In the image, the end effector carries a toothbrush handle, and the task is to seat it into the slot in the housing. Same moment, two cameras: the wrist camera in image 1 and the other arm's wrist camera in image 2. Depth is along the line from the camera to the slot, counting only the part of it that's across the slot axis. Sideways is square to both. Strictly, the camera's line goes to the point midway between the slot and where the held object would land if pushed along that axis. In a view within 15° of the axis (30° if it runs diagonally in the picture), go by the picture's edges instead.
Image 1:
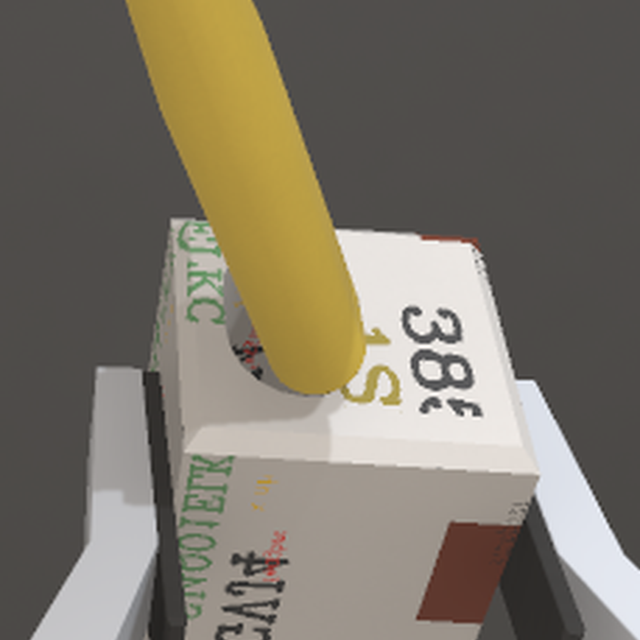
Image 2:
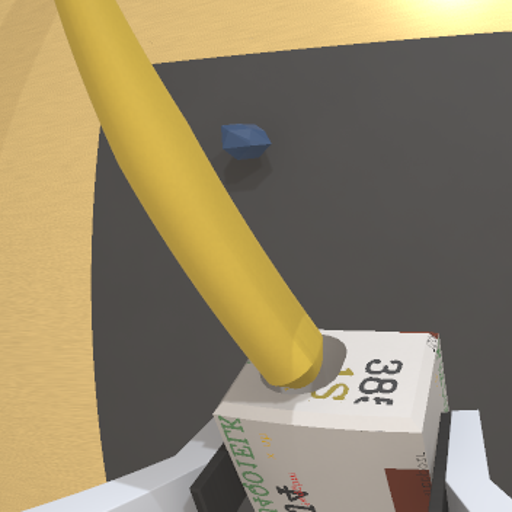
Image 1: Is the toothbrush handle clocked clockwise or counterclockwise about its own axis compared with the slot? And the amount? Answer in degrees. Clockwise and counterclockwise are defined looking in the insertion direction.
Counterclockwise, 1°

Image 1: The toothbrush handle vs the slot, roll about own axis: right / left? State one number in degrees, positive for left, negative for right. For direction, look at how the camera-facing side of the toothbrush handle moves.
-1

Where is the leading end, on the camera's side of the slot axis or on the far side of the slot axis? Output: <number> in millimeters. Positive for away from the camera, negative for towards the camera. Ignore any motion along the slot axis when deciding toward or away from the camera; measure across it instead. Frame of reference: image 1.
-4.1

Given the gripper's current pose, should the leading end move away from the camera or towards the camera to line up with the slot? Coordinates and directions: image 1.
Away

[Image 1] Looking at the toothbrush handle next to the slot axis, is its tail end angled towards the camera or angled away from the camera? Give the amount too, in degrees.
Towards, 12°

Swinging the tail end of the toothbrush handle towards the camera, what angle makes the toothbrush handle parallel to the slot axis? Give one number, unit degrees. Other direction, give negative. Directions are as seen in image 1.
-12

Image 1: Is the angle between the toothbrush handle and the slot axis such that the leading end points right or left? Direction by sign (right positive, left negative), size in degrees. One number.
18

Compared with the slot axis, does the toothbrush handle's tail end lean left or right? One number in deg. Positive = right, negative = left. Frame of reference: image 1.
-18

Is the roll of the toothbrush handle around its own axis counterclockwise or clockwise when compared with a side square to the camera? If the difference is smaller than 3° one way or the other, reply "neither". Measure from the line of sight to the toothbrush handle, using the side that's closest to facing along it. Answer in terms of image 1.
Clockwise

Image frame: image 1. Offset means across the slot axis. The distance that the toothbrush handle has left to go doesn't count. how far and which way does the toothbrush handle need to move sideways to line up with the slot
3.8 mm left

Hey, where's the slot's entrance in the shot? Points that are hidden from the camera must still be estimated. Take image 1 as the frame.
[293, 313]

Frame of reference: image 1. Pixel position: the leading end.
[320, 344]

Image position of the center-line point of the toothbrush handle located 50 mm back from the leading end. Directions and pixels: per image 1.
[214, 70]

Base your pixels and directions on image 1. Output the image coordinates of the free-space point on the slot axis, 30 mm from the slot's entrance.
[332, 137]

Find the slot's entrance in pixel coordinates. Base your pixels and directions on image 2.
[303, 362]

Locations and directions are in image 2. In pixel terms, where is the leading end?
[306, 371]

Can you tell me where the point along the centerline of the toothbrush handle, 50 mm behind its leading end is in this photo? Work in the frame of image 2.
[156, 148]

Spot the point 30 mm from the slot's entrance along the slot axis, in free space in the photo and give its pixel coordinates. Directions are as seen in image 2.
[273, 228]

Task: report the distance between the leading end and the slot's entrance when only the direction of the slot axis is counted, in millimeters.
1.5 mm

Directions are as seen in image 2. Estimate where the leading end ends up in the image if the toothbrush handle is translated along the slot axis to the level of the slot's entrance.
[307, 377]

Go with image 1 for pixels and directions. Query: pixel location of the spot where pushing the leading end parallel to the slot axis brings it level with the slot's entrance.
[318, 352]

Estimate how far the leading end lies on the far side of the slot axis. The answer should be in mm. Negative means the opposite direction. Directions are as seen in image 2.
-5.6
